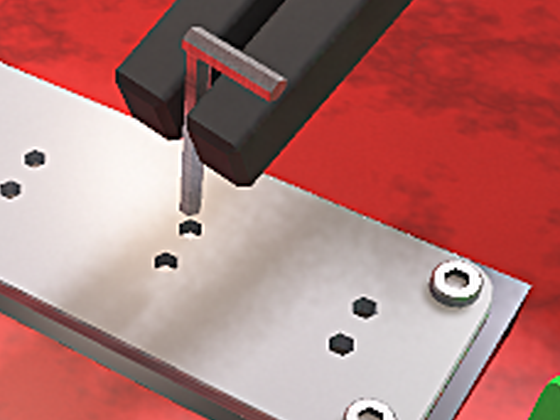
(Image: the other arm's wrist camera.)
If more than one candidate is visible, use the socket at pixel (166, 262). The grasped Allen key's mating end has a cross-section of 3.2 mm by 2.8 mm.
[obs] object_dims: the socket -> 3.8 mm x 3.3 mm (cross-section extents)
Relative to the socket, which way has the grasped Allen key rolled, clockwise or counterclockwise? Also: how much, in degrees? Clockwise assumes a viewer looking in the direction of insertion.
Hard to tell from this view: somewhere between 16 degrees clockwise and 16 degrees counterclockwise. A closer look or another angle would help.

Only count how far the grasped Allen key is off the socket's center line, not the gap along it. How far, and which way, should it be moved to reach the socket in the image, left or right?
3.0 mm left

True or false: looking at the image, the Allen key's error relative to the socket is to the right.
True

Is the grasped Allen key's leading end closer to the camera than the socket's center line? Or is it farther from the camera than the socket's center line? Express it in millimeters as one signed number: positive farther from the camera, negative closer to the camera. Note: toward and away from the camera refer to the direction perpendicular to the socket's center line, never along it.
1.8

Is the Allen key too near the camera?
No

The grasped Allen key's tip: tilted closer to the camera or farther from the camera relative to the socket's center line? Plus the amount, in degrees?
0 degrees

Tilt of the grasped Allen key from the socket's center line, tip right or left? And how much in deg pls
0 degrees

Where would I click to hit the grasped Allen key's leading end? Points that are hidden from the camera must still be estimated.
[190, 208]

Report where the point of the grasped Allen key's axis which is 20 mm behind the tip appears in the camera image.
[195, 116]

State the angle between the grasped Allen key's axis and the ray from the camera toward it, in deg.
37

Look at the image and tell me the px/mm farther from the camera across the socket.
5.6

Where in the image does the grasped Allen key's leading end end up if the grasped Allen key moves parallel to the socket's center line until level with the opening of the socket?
[187, 253]

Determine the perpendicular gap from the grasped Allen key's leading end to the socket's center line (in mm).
3.5
